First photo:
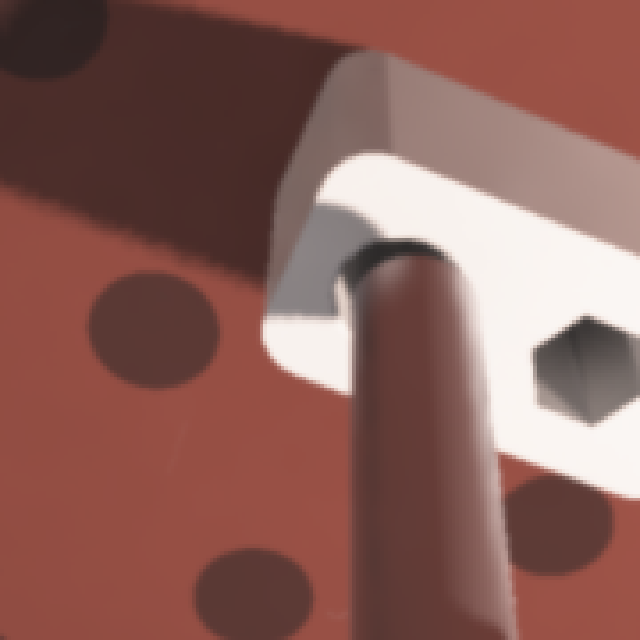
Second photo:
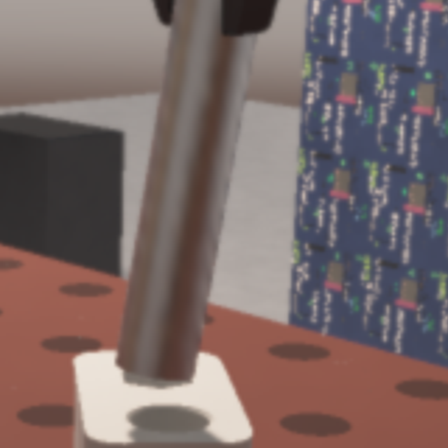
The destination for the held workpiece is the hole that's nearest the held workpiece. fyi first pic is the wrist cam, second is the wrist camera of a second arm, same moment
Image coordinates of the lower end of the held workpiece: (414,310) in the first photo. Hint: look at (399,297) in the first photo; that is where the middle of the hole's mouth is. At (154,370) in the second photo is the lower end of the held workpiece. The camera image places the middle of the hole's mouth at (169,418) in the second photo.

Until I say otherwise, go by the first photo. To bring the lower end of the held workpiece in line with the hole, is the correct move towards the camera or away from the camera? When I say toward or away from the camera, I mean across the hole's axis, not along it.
away
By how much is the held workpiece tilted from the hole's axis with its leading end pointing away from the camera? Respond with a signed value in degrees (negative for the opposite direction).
-9
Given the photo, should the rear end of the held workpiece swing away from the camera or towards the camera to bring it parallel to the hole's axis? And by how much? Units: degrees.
towards, 9°
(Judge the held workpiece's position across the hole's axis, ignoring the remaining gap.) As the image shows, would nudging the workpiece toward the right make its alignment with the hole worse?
Yes
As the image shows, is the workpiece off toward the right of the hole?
Yes
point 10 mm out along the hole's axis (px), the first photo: (401,335)
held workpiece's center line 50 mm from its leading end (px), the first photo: (433,629)
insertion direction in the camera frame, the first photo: [-0.06, -0.45, 0.89]
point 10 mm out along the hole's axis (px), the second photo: (171,365)
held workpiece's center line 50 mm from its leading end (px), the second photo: (203,91)
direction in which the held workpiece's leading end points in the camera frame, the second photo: [-0.17, 0.95, 0.27]
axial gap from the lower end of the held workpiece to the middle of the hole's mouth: 9 mm
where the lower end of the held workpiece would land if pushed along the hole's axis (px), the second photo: (153,417)
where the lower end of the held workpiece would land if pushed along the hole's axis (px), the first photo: (412,277)
